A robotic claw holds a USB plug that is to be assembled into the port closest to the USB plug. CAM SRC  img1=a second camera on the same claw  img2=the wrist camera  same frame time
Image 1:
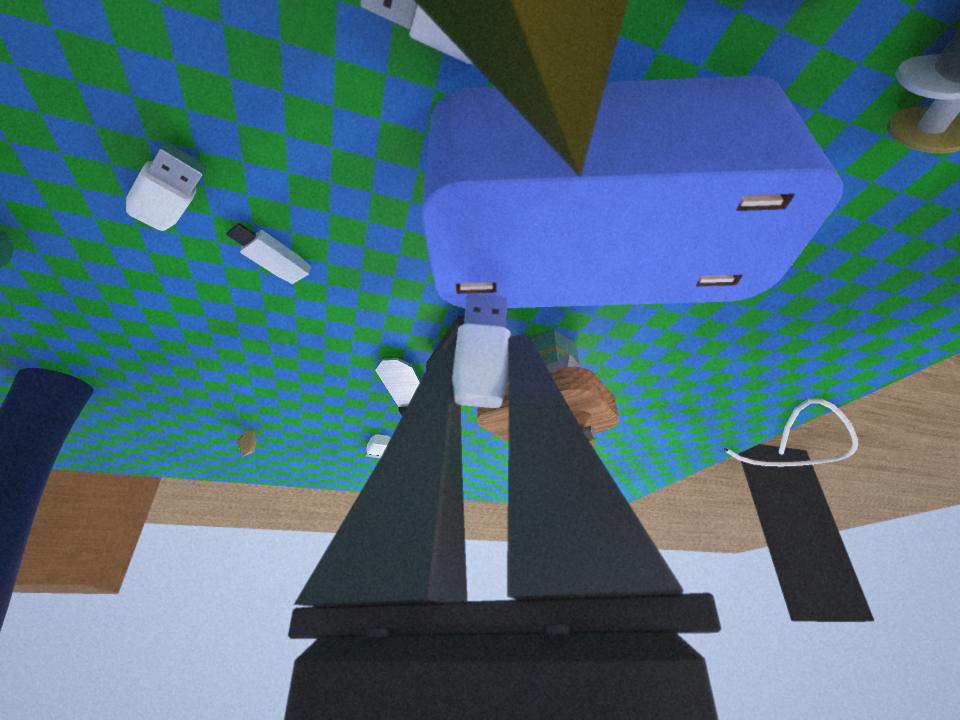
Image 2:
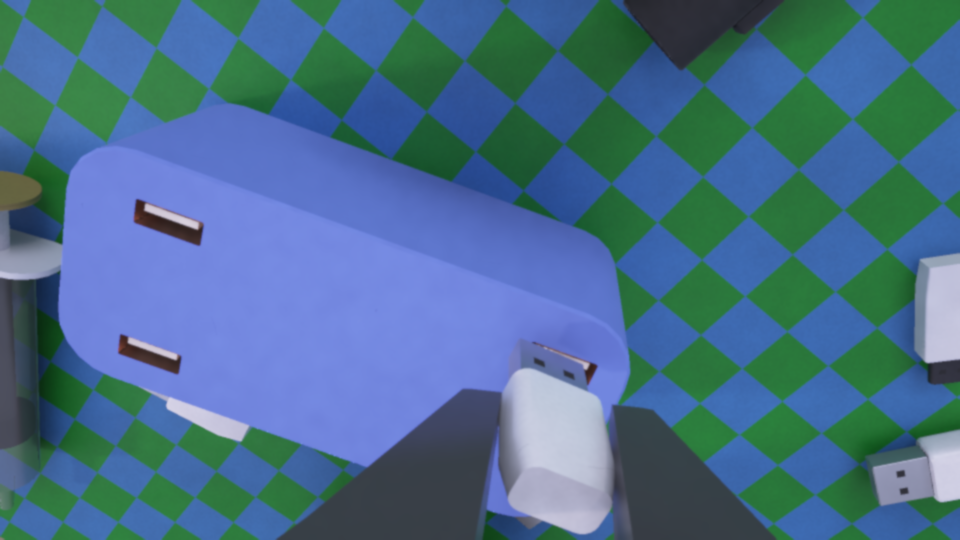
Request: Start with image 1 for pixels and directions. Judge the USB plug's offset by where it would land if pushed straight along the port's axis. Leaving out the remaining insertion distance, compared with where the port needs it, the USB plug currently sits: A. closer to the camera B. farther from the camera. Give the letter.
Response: B
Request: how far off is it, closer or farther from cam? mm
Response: farther, 1.3 mm
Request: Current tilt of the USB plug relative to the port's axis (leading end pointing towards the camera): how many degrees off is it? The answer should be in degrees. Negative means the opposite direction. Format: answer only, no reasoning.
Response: 2
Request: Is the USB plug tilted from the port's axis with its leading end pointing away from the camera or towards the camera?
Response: Towards
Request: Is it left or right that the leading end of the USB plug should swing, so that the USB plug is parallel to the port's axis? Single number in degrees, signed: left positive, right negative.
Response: 4
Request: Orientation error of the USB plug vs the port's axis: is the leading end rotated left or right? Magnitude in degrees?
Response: Right, 4°
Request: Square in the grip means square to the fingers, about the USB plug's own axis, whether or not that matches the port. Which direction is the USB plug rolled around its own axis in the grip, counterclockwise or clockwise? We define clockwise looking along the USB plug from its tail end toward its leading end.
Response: Clockwise
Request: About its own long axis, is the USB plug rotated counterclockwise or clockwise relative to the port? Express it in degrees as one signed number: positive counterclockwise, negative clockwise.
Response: -6
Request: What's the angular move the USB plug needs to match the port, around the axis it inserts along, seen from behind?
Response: 6 degrees counterclockwise
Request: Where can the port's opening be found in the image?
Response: (476, 288)
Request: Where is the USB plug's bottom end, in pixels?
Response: (487, 299)
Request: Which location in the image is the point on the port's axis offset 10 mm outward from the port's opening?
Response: (476, 314)
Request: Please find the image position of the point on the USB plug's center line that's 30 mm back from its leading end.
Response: (479, 390)
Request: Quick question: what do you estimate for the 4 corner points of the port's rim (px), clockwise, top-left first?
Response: (455, 283), (496, 282), (496, 292), (456, 293)
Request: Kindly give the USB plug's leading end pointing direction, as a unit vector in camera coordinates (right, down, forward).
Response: [0.07, -0.86, 0.50]
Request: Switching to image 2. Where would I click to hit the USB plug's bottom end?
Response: (545, 360)
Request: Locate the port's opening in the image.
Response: (560, 364)
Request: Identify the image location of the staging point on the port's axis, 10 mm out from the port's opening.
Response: (559, 396)
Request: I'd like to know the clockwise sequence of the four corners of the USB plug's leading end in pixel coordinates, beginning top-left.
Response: (519, 336), (583, 364), (571, 384), (507, 357)
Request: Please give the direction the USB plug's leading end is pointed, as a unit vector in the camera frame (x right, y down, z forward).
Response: [0.04, -0.40, 0.92]
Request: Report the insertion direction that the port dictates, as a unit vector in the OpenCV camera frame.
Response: [0.12, -0.40, 0.91]
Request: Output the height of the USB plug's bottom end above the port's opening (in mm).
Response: 3.2 mm
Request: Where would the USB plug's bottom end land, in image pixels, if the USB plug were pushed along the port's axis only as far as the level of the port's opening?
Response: (546, 351)
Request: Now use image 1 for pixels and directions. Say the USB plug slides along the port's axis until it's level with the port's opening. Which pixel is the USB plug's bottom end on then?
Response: (486, 291)
